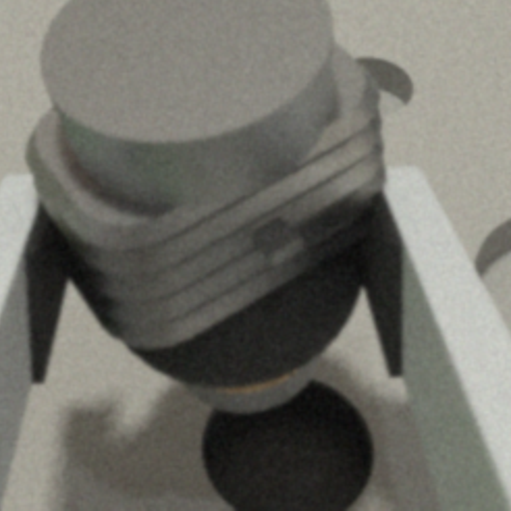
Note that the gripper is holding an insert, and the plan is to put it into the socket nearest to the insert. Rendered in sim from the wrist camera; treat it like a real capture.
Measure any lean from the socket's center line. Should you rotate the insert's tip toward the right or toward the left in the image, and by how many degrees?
Toward the left, 7°
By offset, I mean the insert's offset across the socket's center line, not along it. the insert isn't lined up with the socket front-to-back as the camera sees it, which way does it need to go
forward, toward the camera
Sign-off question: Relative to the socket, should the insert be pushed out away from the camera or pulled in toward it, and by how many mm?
In toward the camera, 2 mm
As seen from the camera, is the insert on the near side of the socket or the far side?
far
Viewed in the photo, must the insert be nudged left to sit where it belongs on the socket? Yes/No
No
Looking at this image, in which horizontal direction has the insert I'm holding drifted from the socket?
To the left.
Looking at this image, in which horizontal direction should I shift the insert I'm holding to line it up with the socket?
To the right.
